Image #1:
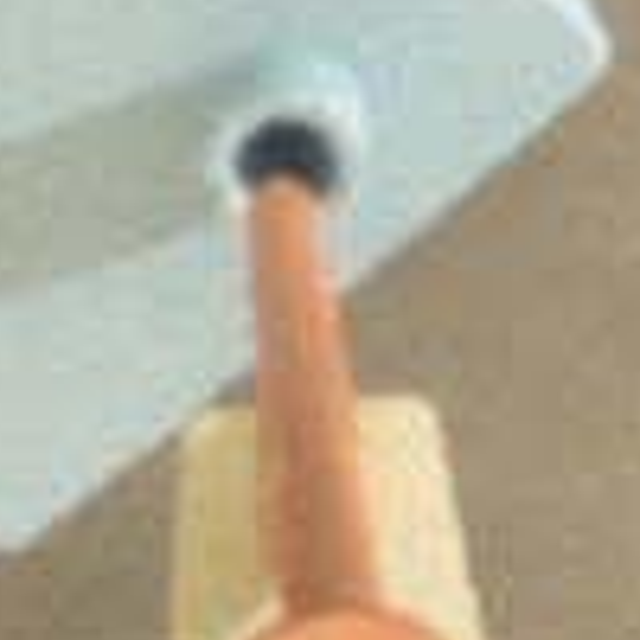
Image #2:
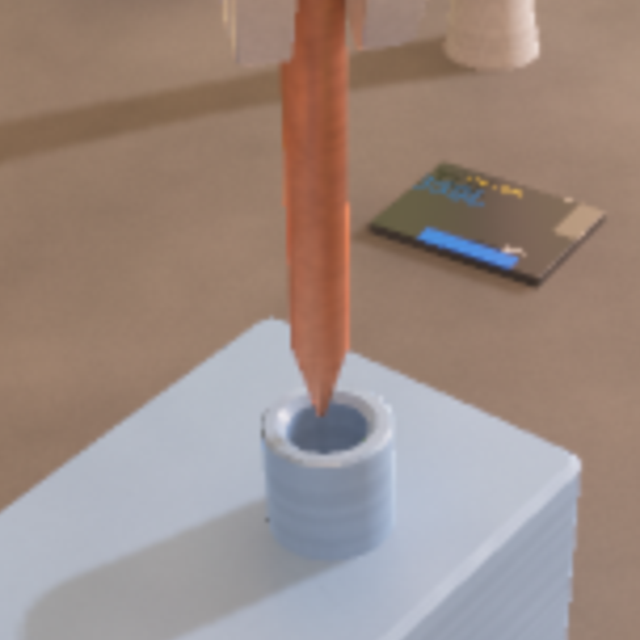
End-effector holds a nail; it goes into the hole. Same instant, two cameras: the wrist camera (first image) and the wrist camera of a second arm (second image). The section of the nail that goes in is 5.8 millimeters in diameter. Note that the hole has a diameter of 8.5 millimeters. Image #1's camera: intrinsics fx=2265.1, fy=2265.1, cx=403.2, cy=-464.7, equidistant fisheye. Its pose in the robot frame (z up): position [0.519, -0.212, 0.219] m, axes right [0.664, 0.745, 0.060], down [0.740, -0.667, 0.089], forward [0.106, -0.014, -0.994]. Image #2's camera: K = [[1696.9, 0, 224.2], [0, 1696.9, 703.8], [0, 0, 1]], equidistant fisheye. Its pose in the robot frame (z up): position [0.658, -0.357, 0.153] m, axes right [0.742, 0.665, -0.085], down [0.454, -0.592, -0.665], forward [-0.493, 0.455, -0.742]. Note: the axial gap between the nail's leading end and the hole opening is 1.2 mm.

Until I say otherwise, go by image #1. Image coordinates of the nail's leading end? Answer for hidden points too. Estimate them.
(277, 178)
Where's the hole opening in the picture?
(283, 172)
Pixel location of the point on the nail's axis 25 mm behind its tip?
(292, 303)
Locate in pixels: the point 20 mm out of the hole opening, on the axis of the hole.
(286, 270)
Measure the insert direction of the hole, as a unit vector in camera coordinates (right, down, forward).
[-0.06, -0.09, 0.99]
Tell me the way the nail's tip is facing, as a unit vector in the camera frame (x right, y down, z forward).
[-0.10, -0.08, 0.99]
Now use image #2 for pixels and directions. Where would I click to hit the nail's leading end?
(321, 413)
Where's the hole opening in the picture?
(326, 421)
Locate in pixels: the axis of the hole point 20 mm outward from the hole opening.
(316, 255)
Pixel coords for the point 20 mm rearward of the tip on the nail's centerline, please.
(317, 244)
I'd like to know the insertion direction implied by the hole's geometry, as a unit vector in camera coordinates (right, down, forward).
[0.09, 0.67, 0.74]
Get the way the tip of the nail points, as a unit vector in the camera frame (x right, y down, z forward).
[0.05, 0.68, 0.73]
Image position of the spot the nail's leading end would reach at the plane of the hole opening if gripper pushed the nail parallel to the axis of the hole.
(321, 422)
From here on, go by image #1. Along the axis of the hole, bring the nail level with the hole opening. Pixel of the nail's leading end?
(276, 173)
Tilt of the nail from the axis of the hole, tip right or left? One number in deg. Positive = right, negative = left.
-2.0
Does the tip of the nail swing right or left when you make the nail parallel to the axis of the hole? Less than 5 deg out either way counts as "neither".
neither
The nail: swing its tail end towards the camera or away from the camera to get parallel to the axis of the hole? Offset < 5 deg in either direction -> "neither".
neither
